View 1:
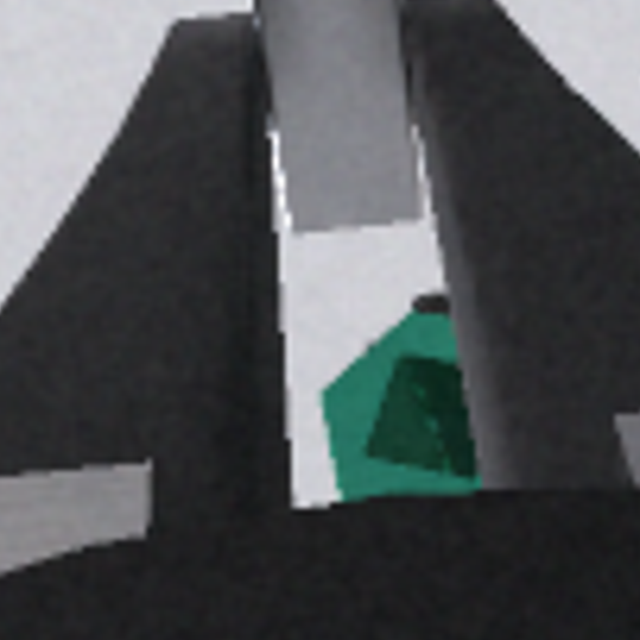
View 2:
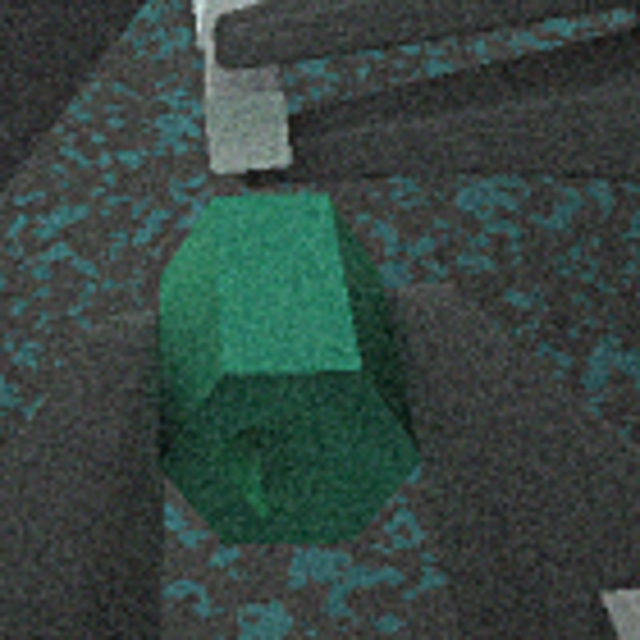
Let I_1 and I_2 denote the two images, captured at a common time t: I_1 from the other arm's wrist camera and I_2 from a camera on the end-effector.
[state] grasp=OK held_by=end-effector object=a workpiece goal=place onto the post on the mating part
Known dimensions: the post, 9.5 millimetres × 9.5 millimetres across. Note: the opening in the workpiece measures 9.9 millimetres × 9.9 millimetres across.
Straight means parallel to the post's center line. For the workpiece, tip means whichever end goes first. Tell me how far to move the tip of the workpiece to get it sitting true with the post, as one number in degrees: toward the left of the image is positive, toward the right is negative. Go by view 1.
-11°
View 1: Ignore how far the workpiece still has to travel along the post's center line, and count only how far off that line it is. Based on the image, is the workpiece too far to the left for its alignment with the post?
No
